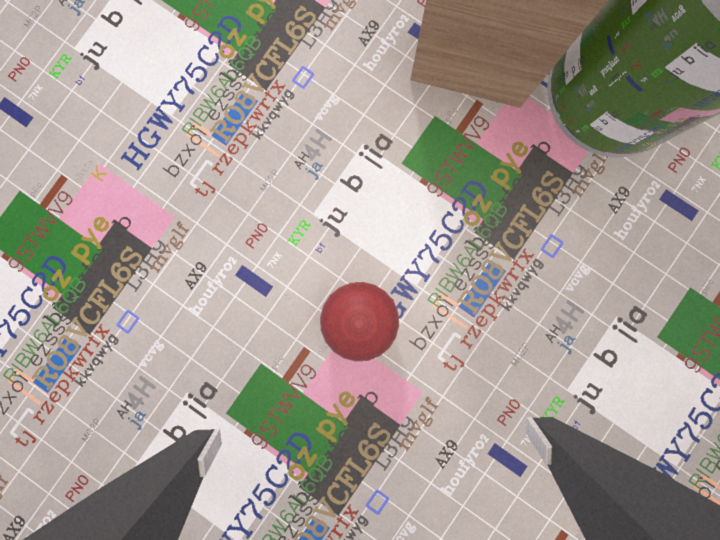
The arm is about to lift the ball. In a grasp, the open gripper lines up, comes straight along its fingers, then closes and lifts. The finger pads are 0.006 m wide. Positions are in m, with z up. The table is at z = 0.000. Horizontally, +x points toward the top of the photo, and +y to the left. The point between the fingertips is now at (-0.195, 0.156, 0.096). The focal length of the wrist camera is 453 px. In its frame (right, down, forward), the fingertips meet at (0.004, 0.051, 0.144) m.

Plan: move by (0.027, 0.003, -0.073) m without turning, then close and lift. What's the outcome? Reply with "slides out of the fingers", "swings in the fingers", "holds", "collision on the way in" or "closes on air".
holds

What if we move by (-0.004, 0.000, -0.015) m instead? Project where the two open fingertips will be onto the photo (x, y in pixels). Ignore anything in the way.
(234, 433) and (511, 423)

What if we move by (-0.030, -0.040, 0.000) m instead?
(347, 532) and (657, 522)

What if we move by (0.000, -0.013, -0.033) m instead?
(282, 410) and (531, 400)

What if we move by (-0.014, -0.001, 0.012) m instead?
(211, 496) and (546, 485)
